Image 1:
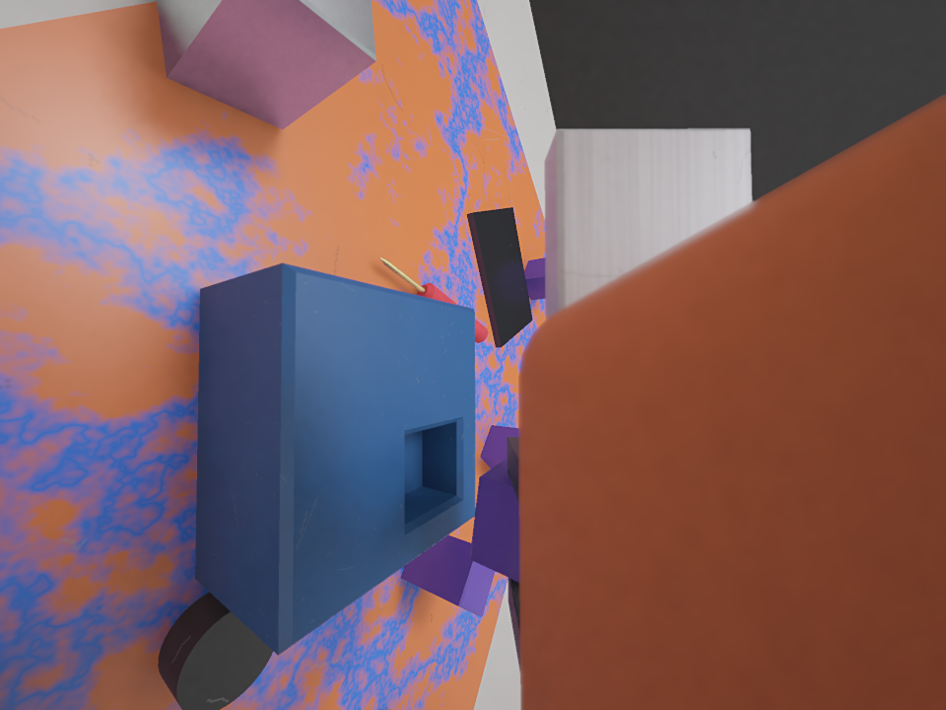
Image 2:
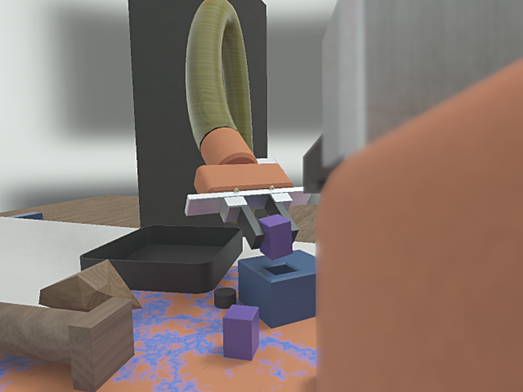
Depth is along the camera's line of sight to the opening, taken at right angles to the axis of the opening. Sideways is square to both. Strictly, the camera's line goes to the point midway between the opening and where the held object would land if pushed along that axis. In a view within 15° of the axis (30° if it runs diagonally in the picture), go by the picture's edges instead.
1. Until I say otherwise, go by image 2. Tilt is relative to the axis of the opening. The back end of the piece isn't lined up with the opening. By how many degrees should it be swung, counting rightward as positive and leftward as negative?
+4°
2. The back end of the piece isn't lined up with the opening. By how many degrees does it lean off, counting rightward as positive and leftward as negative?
-4°
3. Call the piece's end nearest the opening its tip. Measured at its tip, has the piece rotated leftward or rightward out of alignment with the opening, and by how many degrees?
Rightward, 4°
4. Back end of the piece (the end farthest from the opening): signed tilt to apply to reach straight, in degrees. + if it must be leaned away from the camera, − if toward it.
9°
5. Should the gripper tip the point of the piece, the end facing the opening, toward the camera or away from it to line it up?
Toward the camera
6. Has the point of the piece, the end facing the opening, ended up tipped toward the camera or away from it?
Away from it
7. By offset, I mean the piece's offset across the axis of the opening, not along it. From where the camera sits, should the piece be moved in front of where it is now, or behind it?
behind
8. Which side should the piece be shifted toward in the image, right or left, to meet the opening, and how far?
Right, 4 mm
